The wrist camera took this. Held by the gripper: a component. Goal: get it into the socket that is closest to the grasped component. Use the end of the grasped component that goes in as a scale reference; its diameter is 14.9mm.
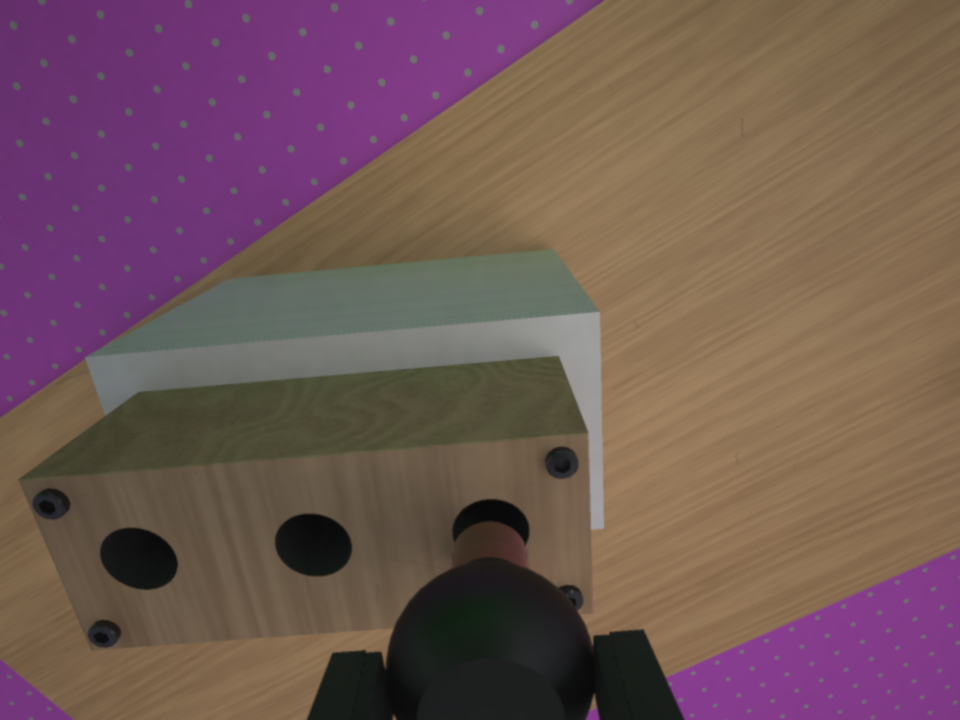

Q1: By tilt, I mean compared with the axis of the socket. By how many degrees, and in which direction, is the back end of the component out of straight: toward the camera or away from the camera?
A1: 8°, toward the camera
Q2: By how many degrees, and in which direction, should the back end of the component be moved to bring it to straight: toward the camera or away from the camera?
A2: 8°, away from the camera
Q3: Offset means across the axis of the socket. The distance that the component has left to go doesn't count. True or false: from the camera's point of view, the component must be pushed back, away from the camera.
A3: False
